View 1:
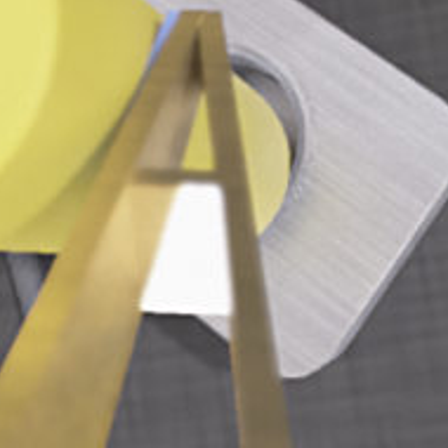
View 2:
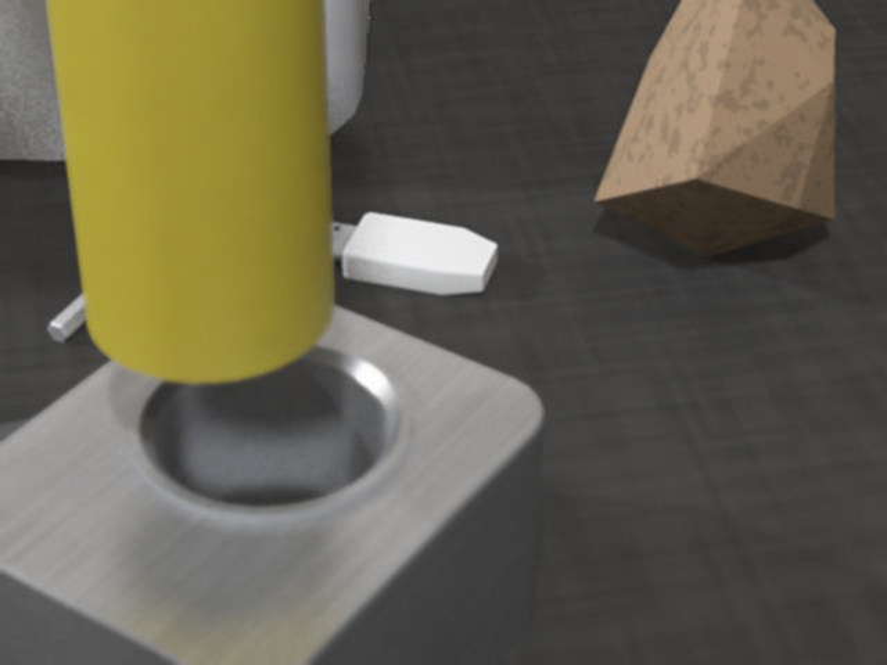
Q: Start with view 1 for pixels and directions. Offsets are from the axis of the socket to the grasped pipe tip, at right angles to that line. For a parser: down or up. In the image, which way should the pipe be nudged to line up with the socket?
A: up
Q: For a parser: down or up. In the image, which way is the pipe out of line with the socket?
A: down
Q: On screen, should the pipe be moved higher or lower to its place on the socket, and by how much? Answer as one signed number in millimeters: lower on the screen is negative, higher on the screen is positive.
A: +5.7 mm
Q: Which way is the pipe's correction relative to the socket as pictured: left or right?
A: Left
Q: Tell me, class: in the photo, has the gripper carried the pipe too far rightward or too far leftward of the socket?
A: It has carried it too far rightward.
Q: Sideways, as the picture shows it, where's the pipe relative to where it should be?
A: Too far right
